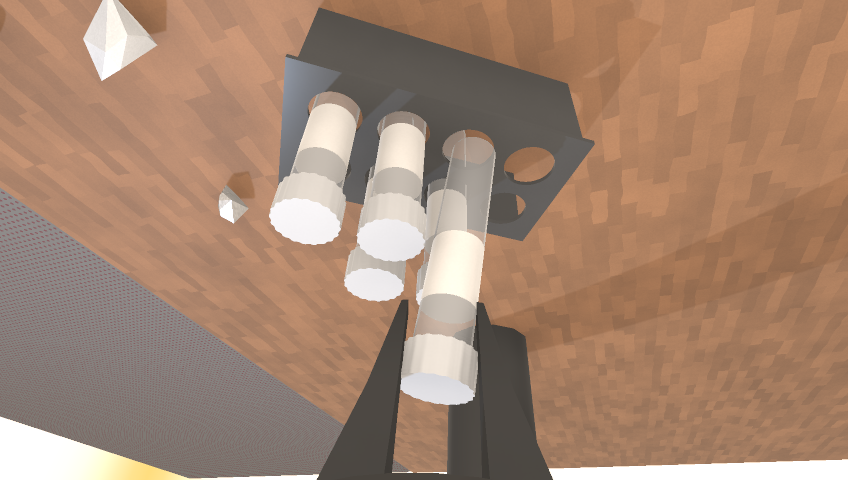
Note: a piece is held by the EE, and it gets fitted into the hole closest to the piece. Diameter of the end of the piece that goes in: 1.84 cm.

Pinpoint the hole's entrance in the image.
[468, 150]
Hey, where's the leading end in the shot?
[473, 152]
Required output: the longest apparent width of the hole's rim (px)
52 px
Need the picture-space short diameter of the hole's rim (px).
40 px
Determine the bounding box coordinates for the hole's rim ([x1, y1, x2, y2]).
[442, 129, 494, 170]
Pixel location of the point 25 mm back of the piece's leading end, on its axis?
[467, 194]
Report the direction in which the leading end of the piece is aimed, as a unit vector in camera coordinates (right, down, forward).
[0.18, -0.77, 0.61]
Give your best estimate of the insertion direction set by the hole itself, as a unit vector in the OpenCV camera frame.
[0.05, -0.78, 0.63]
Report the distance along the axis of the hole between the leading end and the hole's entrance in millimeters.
1.2 mm
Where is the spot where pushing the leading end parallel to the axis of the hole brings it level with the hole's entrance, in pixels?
[473, 150]
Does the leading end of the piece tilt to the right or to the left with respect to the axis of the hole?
right
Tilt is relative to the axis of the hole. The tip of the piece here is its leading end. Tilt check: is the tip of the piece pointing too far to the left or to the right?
right
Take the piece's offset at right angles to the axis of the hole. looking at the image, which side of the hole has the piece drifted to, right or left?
right
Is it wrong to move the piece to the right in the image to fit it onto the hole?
Yes
